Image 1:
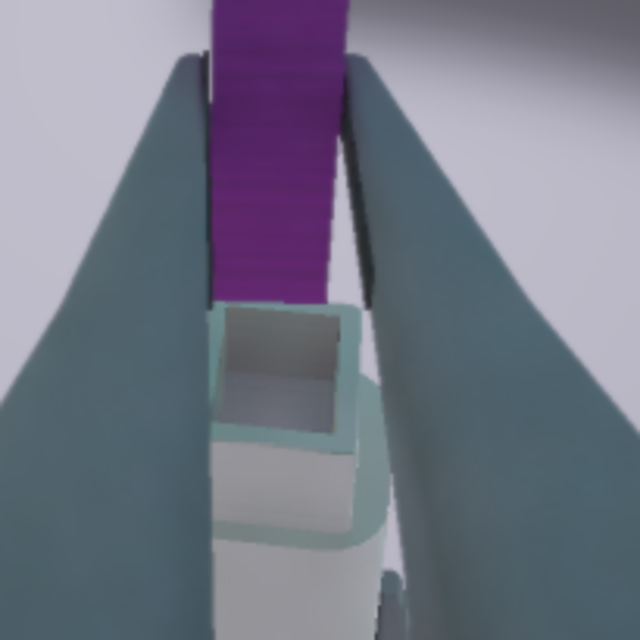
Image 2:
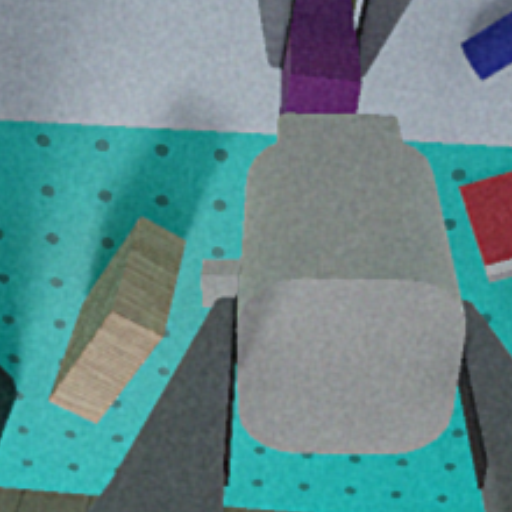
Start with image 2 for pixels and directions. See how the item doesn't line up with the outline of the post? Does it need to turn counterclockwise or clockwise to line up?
clockwise
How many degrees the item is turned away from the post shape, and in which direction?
6° counterclockwise
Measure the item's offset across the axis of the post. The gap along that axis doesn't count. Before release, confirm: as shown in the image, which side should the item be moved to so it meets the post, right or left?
Left
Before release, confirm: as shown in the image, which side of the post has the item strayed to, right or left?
Right
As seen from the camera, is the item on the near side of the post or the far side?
far
